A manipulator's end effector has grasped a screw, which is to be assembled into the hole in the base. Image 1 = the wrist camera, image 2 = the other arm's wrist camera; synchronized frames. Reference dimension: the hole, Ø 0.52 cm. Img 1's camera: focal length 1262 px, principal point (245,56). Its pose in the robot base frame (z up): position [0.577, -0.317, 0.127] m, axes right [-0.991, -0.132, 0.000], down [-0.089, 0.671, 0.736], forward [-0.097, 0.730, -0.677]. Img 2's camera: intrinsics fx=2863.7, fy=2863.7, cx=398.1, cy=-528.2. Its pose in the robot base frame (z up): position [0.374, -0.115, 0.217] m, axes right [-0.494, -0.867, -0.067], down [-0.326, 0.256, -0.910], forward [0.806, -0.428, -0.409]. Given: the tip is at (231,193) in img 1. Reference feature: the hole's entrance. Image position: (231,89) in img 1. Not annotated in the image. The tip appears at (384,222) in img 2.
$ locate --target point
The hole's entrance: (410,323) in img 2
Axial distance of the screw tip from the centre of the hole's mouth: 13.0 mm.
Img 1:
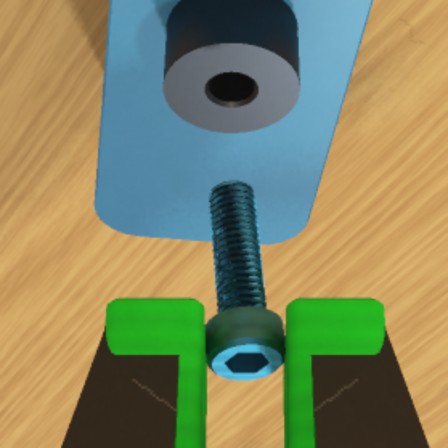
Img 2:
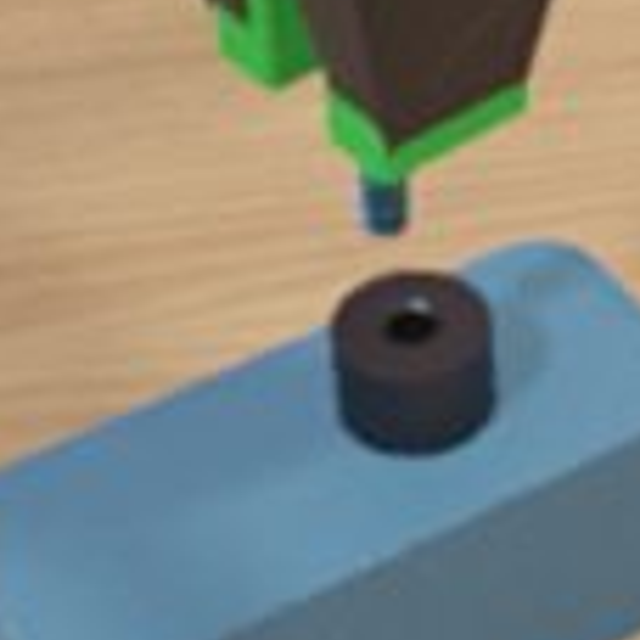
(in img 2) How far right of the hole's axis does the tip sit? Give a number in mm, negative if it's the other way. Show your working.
Tip at (384,222), hole at (410,323)
Gap along the axis ≈ 13.0 mm
Pushed straight in, it lands at (394,333)
Its miss has a component of 17.2 px left
Scale that way ≈ 10.68 px/mm
Offset = 17.2 / 10.68 = 1.6 mm
Answer: -1.6

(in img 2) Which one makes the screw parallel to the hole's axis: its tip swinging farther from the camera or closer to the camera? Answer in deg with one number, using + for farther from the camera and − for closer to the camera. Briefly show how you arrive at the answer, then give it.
Tip at (384,222)
10 mm back along its center line: (383,137)
If it were straight, that would be at (377,133)
The difference has a component of 4.1 px closer to the camera
At about 6.88 px/mm, that's 4.1 / 6.88 = 0.6 mm
Its tail end leans asin(0.6 / 10) = 3° that way, so its tip points farther from the camera
Answer: -3

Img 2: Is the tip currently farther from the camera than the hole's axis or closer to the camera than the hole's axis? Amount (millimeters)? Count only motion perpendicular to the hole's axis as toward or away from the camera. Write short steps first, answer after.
Img 2: tip at (384,222), hole at (410,323)
Img 1: tip at (231,193), hole at (231,89)
Let g be the gap along the axis, d the offset away from img 2's camera, and s the offset to the right in img 2
s ≈ -1.6 mm
In img 2 it looks 9.1 mm out along the axis: 0.76 g + 0.65 d = 9.1
In img 1 it looks 11.1 mm out along the axis: 0.75 g - 0.36 d - 0.55 s = 11.1
Solving: g = 13.0 mm, d = -1.2 mm
Answer: Closer, 1.2 mm
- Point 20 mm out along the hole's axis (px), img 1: (230,238)
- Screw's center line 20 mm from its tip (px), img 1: (246,360)
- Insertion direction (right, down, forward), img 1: [0.00, -0.74, 0.68]
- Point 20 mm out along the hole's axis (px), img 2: (396,150)
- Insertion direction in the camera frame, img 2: [0.07, 0.91, 0.41]
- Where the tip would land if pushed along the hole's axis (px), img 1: (232,101)

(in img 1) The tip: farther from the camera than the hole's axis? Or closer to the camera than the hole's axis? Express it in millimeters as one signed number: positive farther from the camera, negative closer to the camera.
2.0

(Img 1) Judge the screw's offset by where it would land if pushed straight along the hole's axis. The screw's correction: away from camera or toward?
Toward the camera.
